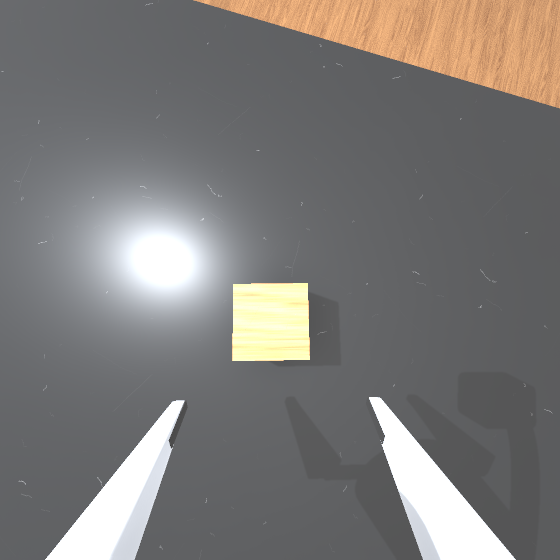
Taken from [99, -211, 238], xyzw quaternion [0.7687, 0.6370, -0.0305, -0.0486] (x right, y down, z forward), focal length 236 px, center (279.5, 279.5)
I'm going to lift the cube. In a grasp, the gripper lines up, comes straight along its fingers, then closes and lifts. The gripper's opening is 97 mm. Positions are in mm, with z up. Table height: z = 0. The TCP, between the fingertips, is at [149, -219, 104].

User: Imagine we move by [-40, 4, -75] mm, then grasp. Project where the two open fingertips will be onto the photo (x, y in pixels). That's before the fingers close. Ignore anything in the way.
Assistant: [216, 320] and [328, 319]

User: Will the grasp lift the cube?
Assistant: Yes.

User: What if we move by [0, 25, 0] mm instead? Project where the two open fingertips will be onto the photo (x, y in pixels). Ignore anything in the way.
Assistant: [233, 394] and [410, 391]

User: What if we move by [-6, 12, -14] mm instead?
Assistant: [213, 378] and [373, 376]

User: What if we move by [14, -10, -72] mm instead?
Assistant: [209, 387] and [325, 385]

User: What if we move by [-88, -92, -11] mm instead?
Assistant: [23, 278] and [183, 276]

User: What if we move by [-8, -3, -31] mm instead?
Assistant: [198, 373] and [342, 370]

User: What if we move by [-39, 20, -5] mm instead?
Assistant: [214, 324] and [380, 322]

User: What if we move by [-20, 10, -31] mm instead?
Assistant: [214, 350] and [357, 348]

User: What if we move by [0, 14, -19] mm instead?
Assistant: [220, 386] and [376, 384]
